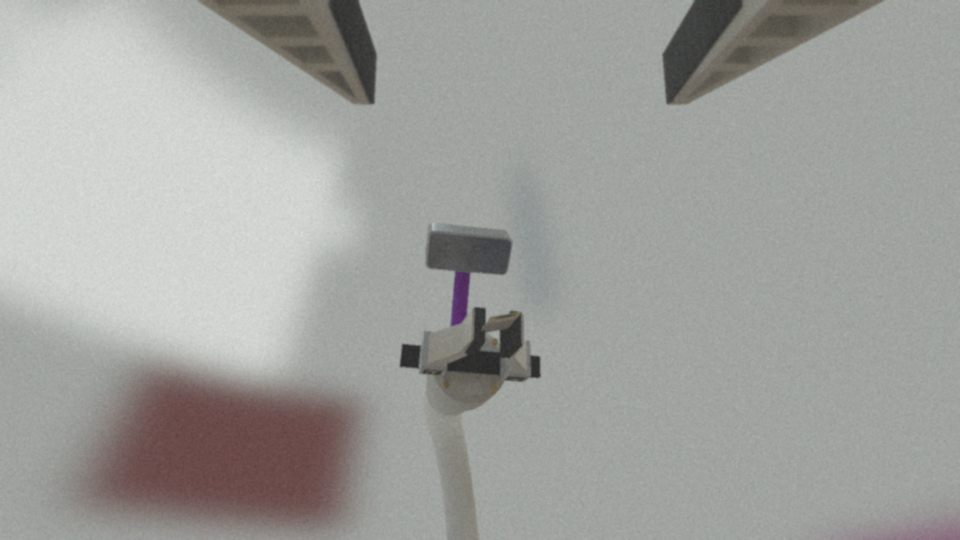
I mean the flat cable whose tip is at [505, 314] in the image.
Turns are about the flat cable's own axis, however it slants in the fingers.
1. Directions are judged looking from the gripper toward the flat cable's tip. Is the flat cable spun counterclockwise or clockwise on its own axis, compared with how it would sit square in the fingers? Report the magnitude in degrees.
clockwise, 16.5 degrees
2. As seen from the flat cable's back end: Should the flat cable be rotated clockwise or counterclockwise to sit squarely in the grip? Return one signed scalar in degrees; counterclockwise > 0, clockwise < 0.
16.5
